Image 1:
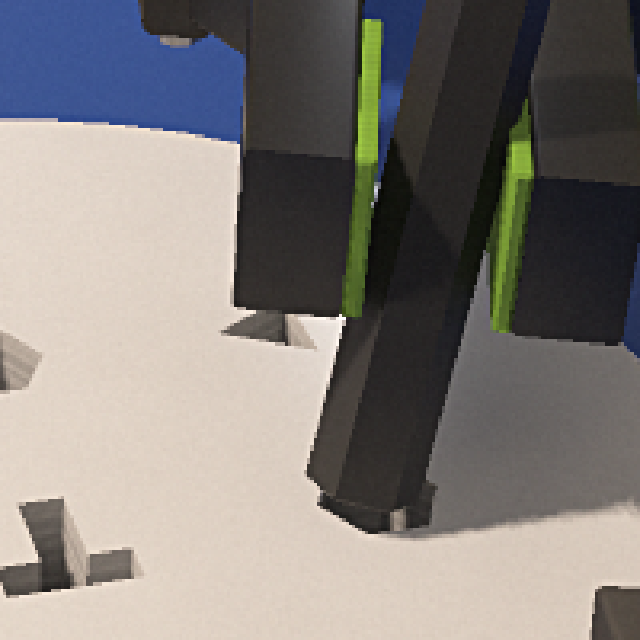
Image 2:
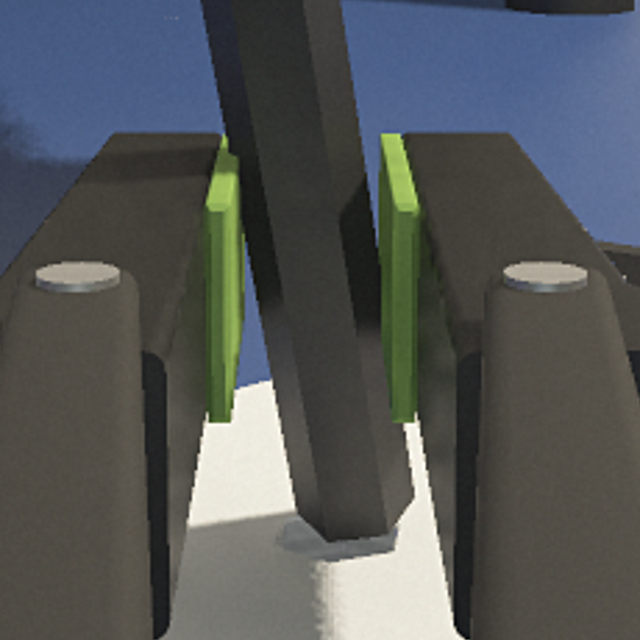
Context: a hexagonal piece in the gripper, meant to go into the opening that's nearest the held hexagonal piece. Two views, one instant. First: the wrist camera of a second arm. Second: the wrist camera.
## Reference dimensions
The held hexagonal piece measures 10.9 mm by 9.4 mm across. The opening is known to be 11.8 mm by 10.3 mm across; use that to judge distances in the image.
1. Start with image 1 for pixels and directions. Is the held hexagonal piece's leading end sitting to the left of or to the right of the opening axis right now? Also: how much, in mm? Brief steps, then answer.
Bottom at (361, 491), opening at (378, 495)
Gap along the axis ≈ 1.7 mm
Pushed straight in, it lands at (359, 506)
Its miss has a component of 17.5 px to the left
Scale that way ≈ 10.68 px/mm
Offset = 17.5 / 10.68 = 1.6 mm
Final answer: 1.6 mm left
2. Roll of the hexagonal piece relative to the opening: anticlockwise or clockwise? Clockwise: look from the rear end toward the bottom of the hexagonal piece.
clockwise
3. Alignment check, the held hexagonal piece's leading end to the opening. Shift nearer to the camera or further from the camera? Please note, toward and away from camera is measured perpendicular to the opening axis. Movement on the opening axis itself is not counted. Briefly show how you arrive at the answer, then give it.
Image 1: bottom at (361, 491), opening at (378, 495)
Image 2: bottom at (356, 508), opening at (337, 535)
Let g be the gap along the axis, d the offset away from image 1's camera, and s the offset to the right in image 1
s ≈ -1.6 mm
In image 1 it looks 0.2 mm out along the axis: 0.8 g + 0.59 d = 0.2
In image 2 it looks 2.4 mm out along the axis: 0.92 g - 0.38 d + 0.01 s = 2.4
Solving: g = 1.8 mm, d = -2.1 mm
Final answer: further
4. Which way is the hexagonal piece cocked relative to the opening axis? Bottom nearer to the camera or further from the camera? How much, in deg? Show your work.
If it were straight, the hexagonal piece would be seen about 54° from end-on
It's seen about 71° from end-on
Its rear end leans 71 - 54 = 17° further from the camera, so its bottom points nearer to the camera
Final answer: 17° nearer
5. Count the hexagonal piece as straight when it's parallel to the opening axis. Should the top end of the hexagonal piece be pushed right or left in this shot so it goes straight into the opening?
Left.
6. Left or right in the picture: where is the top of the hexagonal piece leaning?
Right
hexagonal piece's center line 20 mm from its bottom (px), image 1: (413, 290)
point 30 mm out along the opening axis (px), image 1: (411, 222)
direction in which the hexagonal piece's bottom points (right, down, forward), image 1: [-0.22, 0.95, 0.19]
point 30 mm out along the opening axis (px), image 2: (338, 208)
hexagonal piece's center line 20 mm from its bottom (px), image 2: (325, 324)
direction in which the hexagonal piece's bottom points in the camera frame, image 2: [0.14, 0.88, 0.45]
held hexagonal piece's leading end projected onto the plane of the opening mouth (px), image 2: (356, 526)
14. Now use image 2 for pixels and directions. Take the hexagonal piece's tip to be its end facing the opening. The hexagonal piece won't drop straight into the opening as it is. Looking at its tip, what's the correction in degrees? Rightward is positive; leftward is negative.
-8°
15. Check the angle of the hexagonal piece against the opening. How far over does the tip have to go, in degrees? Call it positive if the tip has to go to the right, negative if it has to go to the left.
-8°
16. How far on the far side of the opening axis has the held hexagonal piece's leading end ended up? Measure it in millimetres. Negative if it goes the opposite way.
2.0
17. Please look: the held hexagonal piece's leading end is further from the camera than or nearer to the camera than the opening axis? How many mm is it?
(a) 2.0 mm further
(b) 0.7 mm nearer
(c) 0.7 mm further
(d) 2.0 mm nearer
a
